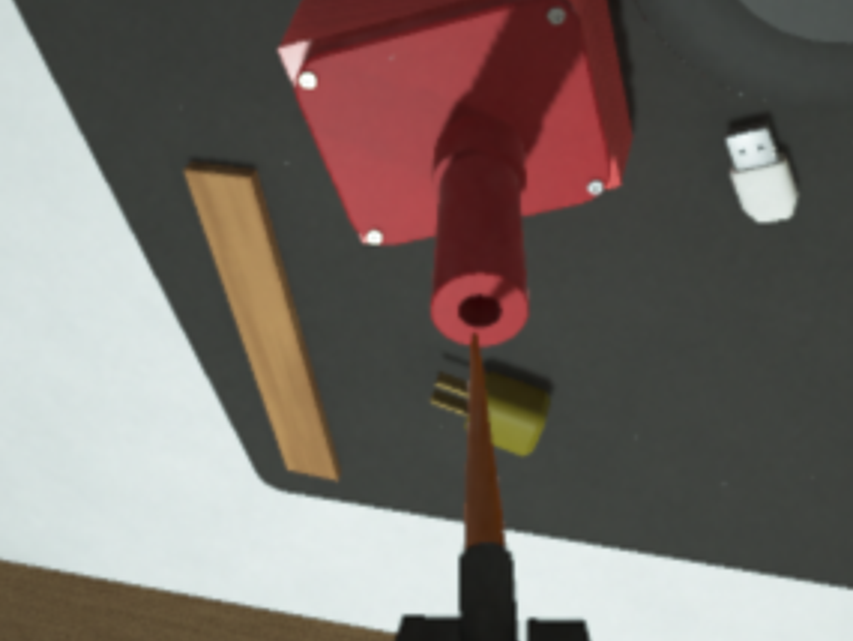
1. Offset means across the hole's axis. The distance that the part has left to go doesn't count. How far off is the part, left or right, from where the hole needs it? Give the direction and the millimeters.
1 mm left
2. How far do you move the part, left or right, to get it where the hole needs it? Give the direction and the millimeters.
1 mm right
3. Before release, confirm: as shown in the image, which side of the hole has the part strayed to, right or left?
Left
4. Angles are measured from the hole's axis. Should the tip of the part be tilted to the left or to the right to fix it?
The tip should be tilted to the right.
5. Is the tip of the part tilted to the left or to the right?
The tip is tilted to the left.
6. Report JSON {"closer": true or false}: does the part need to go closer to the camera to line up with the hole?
{"closer": true}
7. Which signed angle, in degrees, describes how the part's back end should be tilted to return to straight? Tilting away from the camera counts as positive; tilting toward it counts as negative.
-9°
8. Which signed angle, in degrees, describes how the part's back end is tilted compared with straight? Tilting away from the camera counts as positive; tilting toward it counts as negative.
+9°
